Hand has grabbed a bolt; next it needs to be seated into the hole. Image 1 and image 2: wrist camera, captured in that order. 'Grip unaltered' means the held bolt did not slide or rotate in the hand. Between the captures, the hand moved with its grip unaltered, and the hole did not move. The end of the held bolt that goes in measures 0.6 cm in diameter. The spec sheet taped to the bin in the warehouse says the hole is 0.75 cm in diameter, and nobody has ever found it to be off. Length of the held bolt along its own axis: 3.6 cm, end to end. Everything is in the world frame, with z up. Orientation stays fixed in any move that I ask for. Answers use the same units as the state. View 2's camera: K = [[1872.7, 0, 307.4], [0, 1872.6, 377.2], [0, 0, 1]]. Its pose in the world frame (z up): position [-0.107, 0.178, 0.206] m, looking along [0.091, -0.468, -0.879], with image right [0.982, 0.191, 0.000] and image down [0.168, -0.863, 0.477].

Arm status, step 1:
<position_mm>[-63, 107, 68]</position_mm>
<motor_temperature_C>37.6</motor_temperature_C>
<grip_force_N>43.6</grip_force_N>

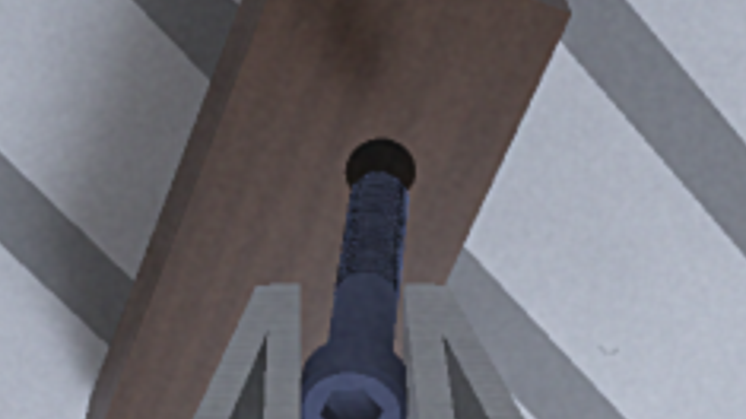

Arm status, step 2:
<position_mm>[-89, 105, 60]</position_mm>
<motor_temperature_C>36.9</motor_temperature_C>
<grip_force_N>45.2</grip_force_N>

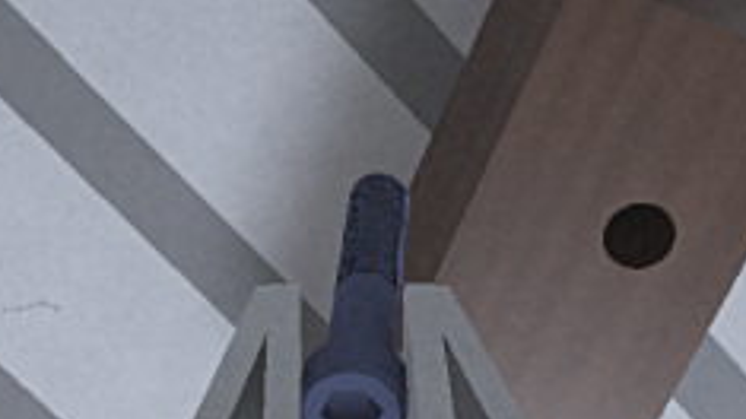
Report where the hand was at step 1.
[-63, 107, 68]
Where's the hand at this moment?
[-89, 105, 60]
